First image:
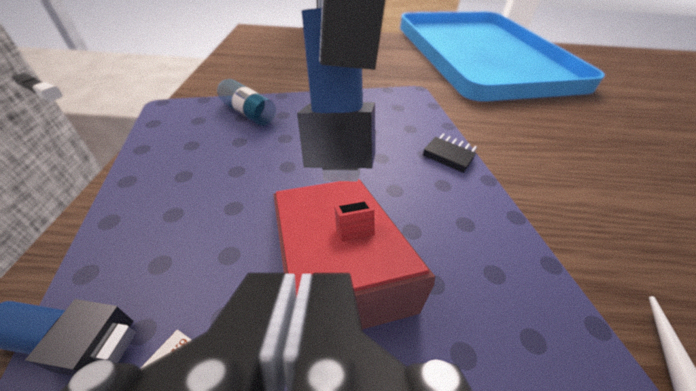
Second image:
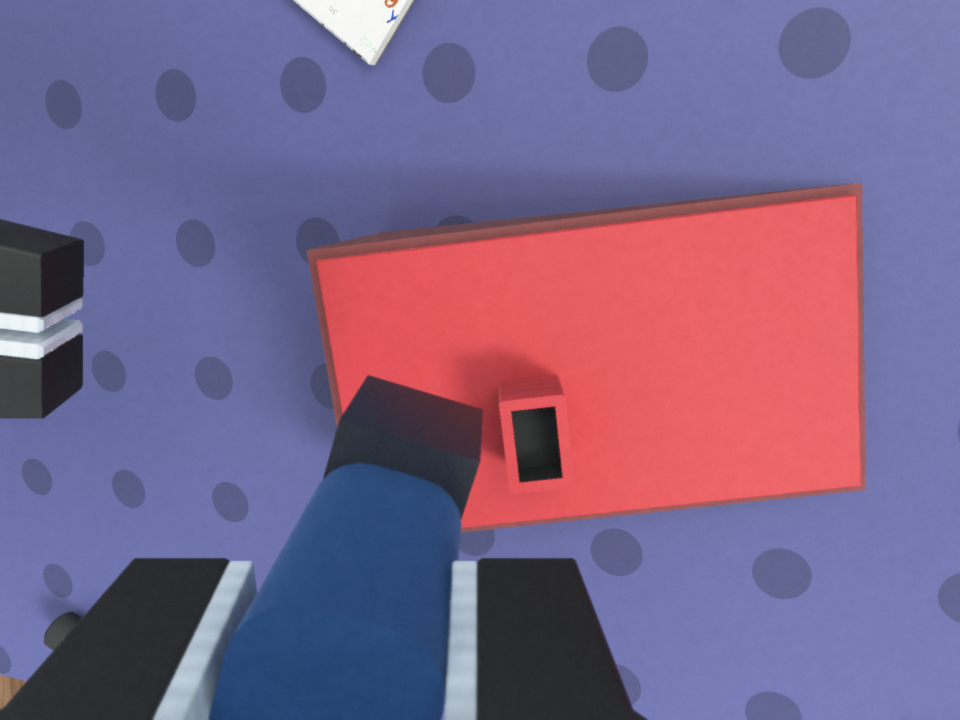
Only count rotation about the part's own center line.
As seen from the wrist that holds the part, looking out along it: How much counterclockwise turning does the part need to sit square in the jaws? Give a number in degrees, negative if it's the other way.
17.1
